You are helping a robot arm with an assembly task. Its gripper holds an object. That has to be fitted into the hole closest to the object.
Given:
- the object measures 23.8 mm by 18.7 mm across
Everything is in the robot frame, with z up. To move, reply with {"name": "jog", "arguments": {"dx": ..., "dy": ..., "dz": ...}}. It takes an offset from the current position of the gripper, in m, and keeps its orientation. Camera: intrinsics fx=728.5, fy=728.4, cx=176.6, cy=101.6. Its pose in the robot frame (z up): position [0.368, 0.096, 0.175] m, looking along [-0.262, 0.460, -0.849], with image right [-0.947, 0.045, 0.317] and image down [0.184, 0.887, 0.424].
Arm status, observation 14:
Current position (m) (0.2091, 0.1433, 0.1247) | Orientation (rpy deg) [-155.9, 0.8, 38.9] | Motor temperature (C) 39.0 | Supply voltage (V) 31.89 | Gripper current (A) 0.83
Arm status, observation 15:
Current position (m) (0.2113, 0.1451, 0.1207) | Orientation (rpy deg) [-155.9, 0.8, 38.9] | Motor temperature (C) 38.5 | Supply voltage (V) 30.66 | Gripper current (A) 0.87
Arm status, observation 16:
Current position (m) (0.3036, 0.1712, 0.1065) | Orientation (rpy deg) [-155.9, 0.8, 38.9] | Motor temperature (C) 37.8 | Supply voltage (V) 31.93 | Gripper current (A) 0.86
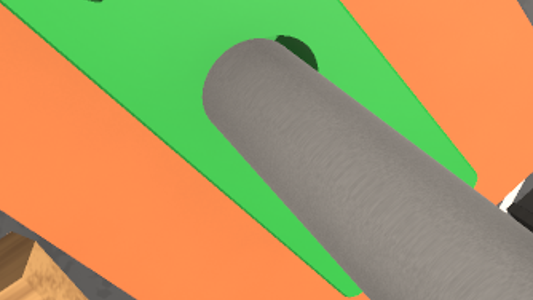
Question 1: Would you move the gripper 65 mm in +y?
{"name": "jog", "arguments": {"dx": 0.0000, "dy": 0.0650, "dz": 0.0000}}
